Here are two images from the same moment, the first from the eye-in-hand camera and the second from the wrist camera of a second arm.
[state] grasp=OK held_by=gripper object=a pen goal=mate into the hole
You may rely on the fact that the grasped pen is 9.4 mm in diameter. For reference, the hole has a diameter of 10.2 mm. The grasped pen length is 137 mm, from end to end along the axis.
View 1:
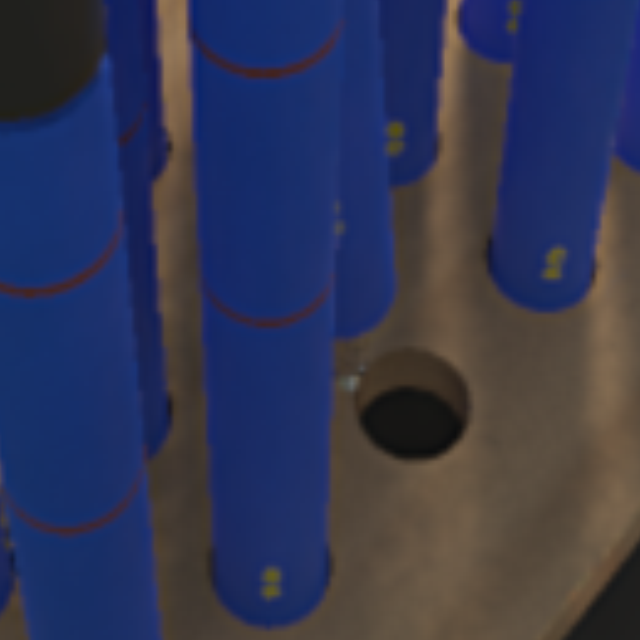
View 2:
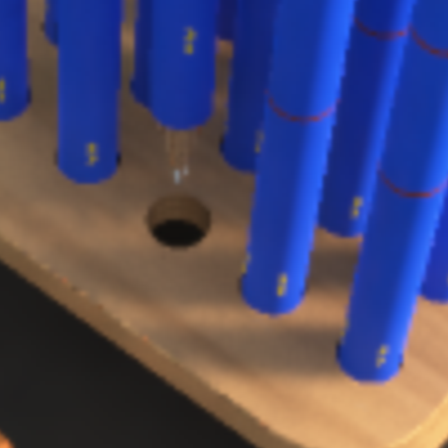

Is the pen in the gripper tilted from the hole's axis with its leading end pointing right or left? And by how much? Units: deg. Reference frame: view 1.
Right, 4°
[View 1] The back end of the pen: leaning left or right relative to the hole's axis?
Left
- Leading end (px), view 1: [348, 386]
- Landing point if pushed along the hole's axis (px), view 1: [348, 400]
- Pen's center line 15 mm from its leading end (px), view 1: [340, 302]
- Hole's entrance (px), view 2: [178, 220]
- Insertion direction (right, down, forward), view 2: [-0.03, 0.48, 0.87]
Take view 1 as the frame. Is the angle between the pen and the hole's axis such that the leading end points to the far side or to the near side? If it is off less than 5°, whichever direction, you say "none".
none
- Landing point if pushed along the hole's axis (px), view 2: [178, 190]
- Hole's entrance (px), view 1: [413, 403]
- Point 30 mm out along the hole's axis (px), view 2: [188, 104]
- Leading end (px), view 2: [178, 181]
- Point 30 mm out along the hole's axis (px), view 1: [427, 223]
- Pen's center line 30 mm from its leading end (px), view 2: [183, 50]
